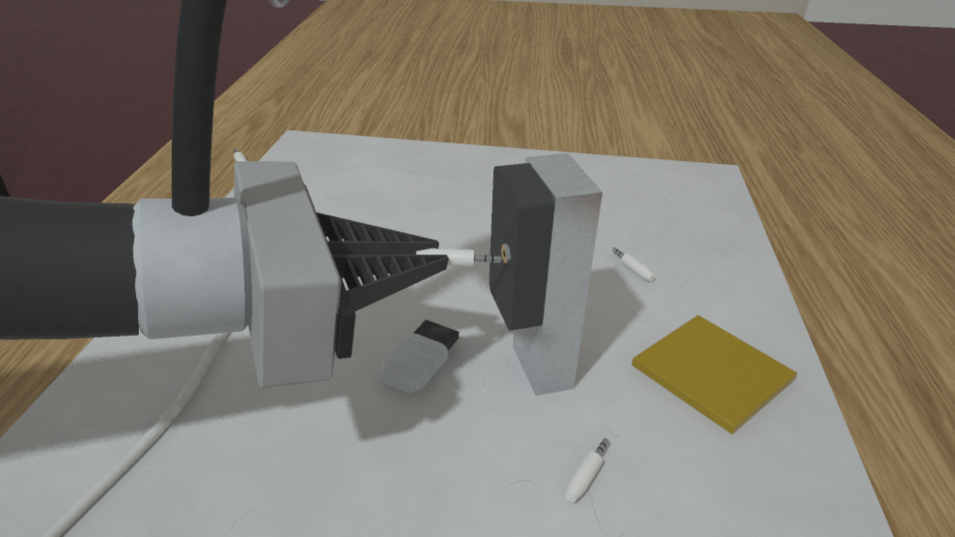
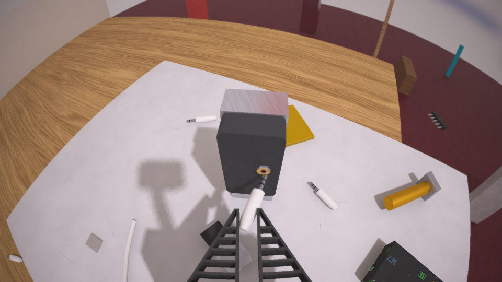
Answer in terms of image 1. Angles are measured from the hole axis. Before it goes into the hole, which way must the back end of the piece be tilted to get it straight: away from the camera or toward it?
The back end must be tilted 12° toward the camera.
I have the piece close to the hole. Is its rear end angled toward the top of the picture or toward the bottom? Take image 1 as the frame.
Top
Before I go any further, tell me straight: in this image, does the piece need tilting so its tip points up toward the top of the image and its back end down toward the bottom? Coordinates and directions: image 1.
Yes
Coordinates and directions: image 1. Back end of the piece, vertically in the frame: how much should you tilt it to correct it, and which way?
9°, down
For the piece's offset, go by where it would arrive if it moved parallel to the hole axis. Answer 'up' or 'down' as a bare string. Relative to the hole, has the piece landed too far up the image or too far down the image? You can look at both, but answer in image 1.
down
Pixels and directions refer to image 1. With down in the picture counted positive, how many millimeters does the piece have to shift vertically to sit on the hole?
-2.4 mm
